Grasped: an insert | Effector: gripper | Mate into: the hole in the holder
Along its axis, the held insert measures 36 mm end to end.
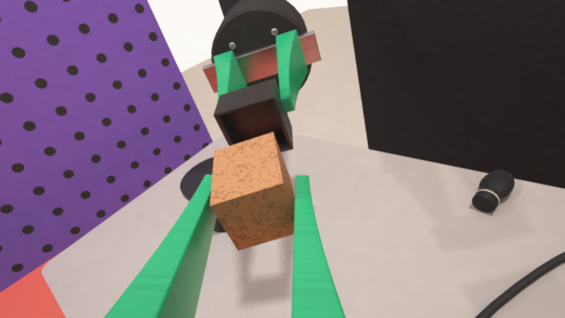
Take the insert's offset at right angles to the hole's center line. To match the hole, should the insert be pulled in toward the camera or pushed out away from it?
Pulled in

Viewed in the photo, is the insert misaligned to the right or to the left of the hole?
Right

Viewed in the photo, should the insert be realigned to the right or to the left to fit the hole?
Left

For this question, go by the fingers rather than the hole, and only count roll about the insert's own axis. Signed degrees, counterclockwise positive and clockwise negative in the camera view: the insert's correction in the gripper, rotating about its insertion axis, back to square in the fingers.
-15°

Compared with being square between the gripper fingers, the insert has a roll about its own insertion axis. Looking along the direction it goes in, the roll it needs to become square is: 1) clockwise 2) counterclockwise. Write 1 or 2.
1

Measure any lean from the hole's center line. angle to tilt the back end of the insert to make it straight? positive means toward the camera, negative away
-2°

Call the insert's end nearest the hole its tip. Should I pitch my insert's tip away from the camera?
No.

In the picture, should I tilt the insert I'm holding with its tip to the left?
No
